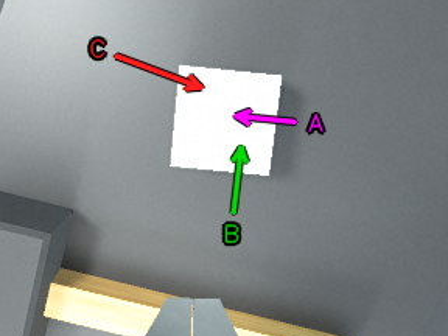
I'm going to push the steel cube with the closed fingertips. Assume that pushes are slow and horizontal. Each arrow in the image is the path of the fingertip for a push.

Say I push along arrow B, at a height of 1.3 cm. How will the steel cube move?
It slides, and turns counterclockwise by about 5° (seen from above).
